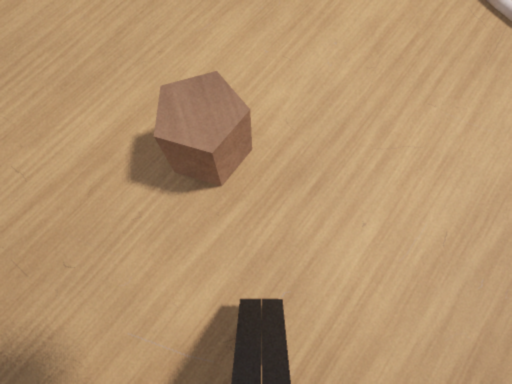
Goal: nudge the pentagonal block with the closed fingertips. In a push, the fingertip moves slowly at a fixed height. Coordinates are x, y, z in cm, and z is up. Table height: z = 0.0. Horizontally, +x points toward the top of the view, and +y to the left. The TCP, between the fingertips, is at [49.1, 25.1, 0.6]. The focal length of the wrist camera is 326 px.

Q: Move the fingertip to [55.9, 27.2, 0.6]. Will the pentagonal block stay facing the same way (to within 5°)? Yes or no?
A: Yes

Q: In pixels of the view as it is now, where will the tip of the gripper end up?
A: [212, 152]

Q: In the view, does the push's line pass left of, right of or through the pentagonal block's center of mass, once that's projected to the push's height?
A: Through it
